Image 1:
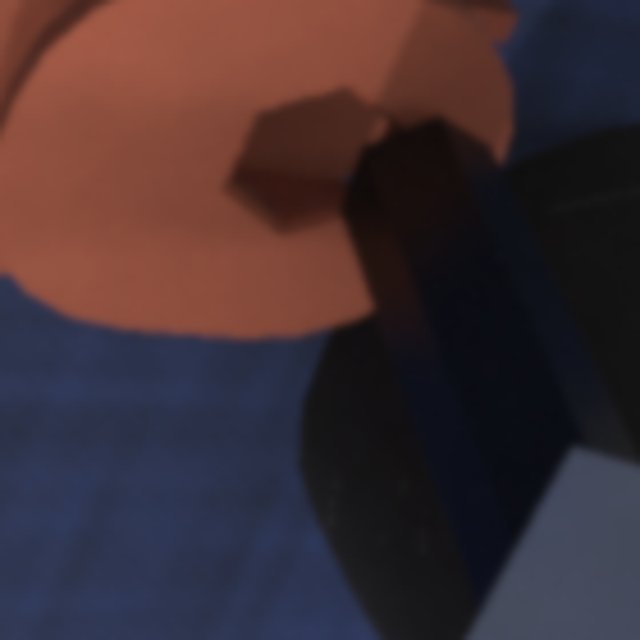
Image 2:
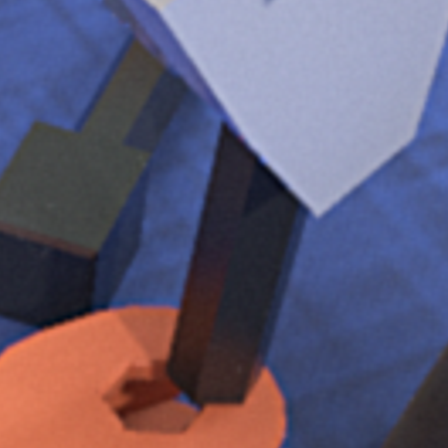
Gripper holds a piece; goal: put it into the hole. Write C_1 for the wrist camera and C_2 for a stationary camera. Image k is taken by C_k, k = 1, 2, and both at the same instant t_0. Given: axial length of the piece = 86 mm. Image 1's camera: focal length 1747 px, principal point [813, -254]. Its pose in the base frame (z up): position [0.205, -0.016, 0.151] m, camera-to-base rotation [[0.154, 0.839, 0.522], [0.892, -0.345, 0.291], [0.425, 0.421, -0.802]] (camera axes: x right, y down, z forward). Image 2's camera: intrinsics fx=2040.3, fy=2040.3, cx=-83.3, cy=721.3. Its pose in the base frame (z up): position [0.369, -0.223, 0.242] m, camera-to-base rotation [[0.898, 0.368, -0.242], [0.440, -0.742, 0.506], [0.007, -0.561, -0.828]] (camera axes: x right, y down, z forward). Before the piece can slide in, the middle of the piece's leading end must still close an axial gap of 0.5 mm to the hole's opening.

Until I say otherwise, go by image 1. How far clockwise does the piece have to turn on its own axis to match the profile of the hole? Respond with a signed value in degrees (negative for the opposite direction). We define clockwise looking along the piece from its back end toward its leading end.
8

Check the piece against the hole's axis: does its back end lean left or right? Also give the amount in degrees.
Right, 1°

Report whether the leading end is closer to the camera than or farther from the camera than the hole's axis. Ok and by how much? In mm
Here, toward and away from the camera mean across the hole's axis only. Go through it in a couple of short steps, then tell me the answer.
Image 1: leading end at [416, 178], hole at [316, 160]
Image 2: leading end at [212, 373], hole at [154, 395]
Let g be the gap along the axis, d the offset away from image 1's camera, and s the offset to the right in image 1
s ≈ 7.6 mm
In image 1 it looks 4.7 mm out along the axis: 0.64 g + 0.77 d - 0.03 s = 4.7
In image 2 it looks 4.3 mm out along the axis: 0.69 g - 0.22 d + 0.69 s = 4.3
Solving: g = 0.5 mm, d = 6.0 mm
=> Farther, 6.0 mm

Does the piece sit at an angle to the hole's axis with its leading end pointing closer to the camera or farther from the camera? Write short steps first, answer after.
Leading end at [416, 178]
30 mm back along its center line: [518, 426]
If it were straight, that would be at [509, 415]
The difference has a component of 13.6 px farther from the camera
At about 8.72 px/mm, that's 13.6 / 8.72 = 1.6 mm
Its back end leans asin(1.6 / 30) = 3° that way, so its leading end points closer to the camera
=> Closer
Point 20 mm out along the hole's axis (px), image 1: [366, 313]
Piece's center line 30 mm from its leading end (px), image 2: [252, 219]
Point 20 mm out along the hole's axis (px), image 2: [169, 295]
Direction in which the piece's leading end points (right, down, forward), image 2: [-0.06, 0.55, 0.83]
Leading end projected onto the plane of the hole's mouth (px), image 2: [212, 376]
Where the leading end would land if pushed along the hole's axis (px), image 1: [415, 175]
